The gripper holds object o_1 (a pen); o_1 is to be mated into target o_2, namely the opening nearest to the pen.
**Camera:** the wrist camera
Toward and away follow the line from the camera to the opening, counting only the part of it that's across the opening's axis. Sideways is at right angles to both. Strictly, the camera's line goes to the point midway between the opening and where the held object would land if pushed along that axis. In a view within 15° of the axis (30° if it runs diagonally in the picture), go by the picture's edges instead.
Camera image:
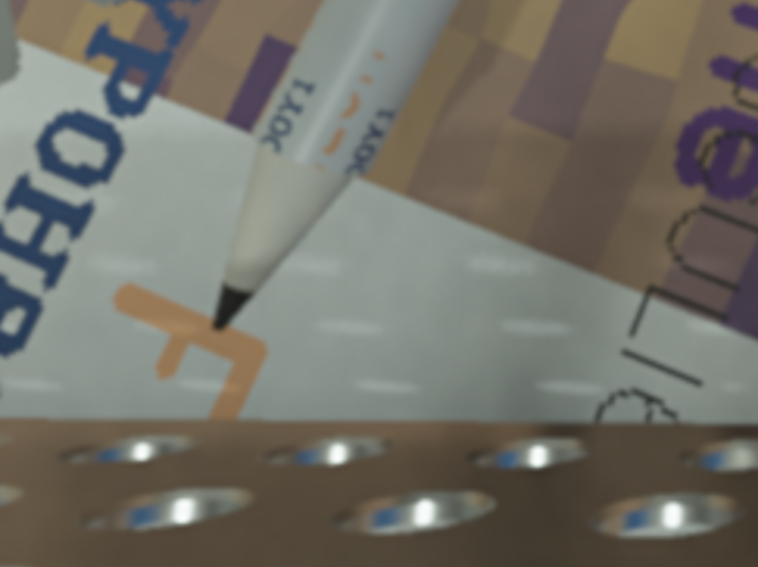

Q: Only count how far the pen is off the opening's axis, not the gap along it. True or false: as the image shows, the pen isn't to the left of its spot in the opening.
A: True
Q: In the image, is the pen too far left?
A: No
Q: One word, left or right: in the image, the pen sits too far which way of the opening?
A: right
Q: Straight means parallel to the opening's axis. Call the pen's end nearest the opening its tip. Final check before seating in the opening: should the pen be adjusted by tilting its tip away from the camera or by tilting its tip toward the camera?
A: It should be adjusted by tilting its tip 14° toward the camera.
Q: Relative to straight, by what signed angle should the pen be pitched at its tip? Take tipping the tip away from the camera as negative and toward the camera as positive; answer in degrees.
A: +14°
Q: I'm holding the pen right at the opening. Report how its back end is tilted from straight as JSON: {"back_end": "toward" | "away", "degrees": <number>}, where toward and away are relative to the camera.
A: {"back_end": "toward", "degrees": 14}
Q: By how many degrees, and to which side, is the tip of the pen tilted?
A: 18° to the left
